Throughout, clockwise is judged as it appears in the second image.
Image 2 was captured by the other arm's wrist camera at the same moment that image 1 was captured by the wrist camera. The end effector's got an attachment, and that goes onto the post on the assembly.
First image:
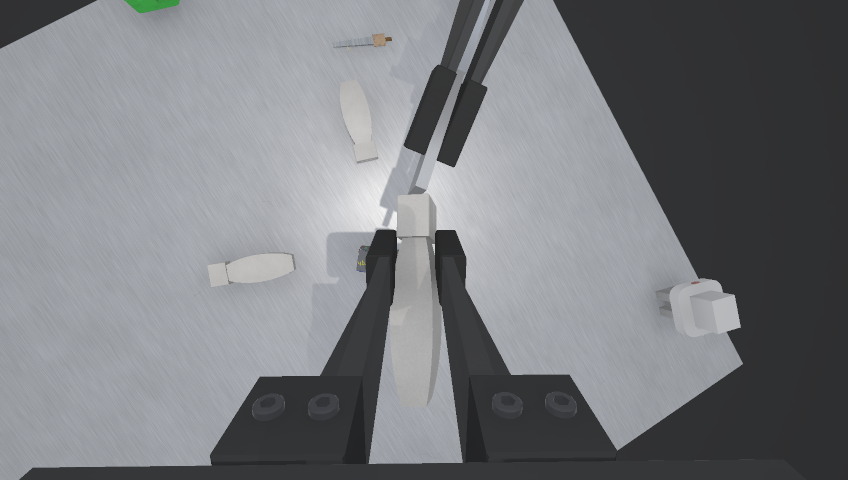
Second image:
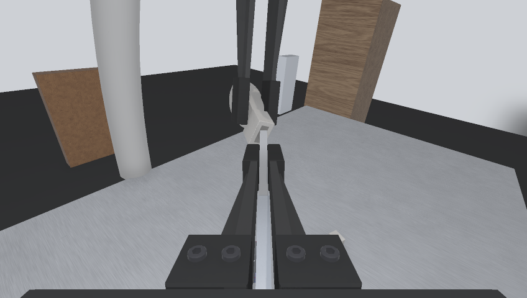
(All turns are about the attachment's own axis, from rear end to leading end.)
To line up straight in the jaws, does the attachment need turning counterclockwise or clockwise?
counterclockwise
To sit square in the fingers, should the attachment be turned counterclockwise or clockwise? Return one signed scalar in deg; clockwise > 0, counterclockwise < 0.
-11
